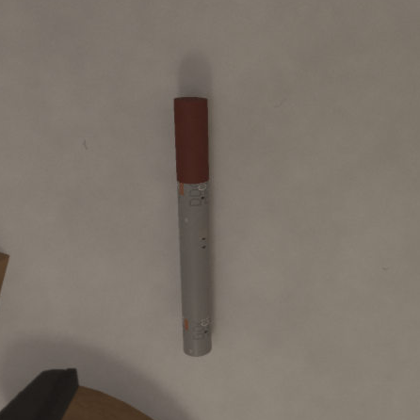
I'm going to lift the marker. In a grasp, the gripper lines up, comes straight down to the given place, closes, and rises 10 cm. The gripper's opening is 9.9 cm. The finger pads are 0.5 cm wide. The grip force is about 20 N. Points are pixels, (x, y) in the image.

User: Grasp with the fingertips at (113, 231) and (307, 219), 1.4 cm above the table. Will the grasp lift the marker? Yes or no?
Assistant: No
